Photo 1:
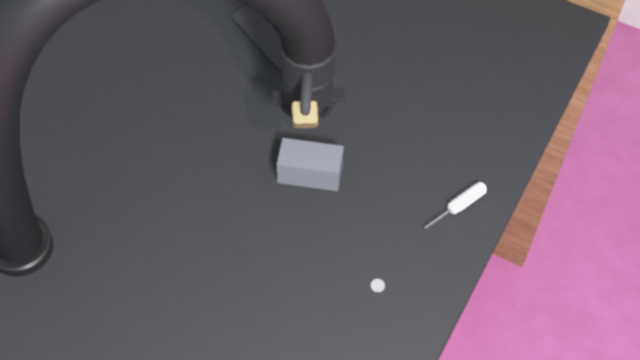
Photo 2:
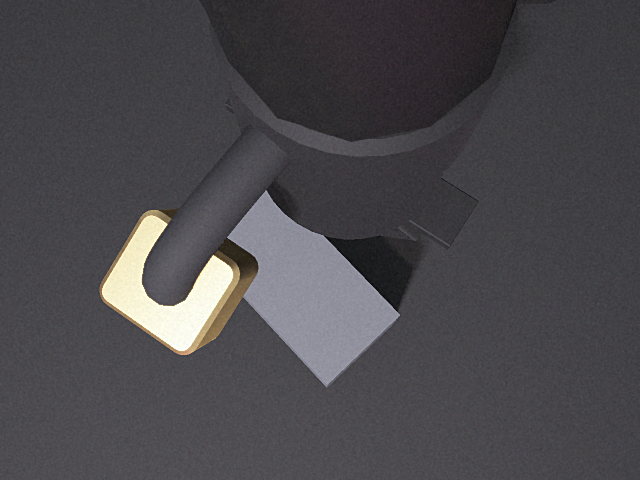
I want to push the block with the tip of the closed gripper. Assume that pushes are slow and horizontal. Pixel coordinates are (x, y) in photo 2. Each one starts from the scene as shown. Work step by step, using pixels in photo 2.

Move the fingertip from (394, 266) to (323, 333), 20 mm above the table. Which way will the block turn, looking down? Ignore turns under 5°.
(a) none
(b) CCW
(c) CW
Center of mass: (300, 288)
Looking along the push, its line passes 24 mm left of the center of mass.
Pushing on the left turns it clockwise.
Answer: c

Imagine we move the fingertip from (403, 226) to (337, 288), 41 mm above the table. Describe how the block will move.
Center of mass: (300, 288)
Looking along the push, its line passes 14 mm left of the center of mass.
Pushing on the left turns it clockwise.
Answer: It slides, and turns clockwise by about 20° (seen from above).

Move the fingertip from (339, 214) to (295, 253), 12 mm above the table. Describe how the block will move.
Center of mass: (300, 288)
Looking along the push, its line passes 17 mm right of the center of mass.
Pushing on the right turns it counterclockwise.
Answer: It slides, and turns counterclockwise by about 15° (seen from above).
